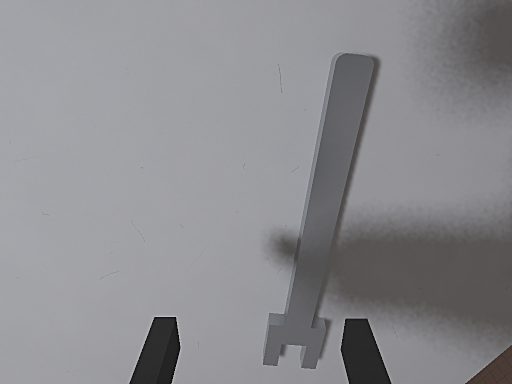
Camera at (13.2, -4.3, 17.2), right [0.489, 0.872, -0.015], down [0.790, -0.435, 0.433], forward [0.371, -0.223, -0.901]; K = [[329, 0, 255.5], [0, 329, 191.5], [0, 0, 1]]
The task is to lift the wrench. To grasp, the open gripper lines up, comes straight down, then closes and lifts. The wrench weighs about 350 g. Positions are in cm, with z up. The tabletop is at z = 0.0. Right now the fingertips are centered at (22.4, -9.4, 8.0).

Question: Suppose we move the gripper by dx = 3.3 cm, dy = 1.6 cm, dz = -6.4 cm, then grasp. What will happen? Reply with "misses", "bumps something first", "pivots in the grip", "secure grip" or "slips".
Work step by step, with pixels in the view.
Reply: Open fingertips: (257, 270) and (365, 271)
Their height above the table: 1.6 cm
Way in: clear.
Between the pads: nothing. They close 0.6 cm short of it.
Answer: misses

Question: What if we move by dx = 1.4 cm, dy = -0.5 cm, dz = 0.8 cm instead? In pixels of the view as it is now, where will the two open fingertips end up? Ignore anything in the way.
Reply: (185, 376) and (350, 378)

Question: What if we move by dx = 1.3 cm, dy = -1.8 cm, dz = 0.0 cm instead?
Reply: (161, 367) and (314, 368)
